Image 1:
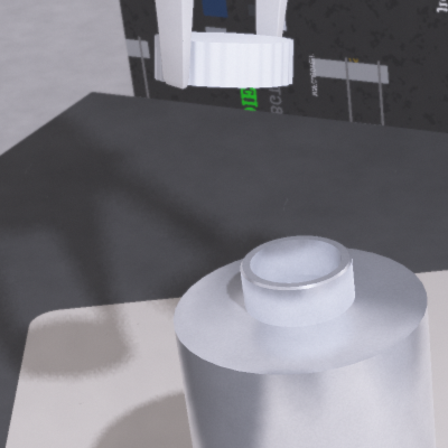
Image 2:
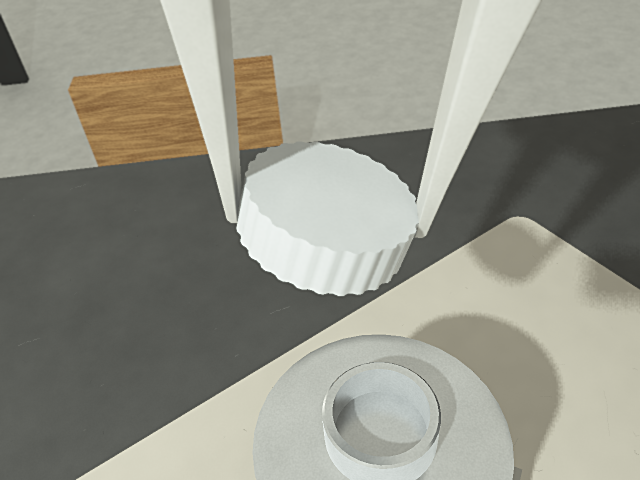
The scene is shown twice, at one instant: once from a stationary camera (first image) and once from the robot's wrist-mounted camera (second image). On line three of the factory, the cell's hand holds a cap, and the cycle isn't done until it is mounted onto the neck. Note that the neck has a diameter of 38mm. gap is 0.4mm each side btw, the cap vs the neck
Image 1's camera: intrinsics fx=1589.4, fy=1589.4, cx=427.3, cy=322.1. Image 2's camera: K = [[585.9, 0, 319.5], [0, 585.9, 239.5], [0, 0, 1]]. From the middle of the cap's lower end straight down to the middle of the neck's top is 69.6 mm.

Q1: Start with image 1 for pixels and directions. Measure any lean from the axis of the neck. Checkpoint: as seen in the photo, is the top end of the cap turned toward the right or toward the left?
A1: right
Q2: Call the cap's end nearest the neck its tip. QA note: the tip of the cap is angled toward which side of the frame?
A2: Left
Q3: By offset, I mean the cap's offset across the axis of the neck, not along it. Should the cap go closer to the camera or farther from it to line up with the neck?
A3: Farther
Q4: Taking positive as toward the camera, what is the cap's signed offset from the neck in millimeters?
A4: +6.4 mm
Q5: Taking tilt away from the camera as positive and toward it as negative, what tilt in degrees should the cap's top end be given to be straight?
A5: -16°
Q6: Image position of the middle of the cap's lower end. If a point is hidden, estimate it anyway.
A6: (223, 80)
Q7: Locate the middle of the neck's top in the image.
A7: (295, 260)
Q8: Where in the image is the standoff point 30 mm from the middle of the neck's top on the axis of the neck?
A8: (287, 180)
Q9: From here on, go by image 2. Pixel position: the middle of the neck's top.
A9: (381, 410)
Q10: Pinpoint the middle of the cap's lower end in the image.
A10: (321, 233)
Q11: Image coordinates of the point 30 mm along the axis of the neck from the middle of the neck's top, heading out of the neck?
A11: (381, 355)
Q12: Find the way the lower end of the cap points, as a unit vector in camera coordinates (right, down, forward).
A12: [-0.24, 0.74, 0.63]
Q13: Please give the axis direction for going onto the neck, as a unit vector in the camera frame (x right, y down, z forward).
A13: [0.06, 0.72, 0.69]
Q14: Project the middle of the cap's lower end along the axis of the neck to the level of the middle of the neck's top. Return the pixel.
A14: (334, 386)
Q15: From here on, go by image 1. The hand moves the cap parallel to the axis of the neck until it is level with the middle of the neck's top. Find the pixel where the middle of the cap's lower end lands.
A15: (248, 274)
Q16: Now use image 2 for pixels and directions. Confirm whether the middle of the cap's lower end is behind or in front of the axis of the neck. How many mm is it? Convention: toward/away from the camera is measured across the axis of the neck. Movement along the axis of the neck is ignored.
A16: Behind, 9.3 mm
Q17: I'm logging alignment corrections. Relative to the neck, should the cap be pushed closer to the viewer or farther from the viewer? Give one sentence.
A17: It should be pushed closer to the viewer.
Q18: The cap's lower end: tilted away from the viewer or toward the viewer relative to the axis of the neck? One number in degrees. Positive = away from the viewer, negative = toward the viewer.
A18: -3
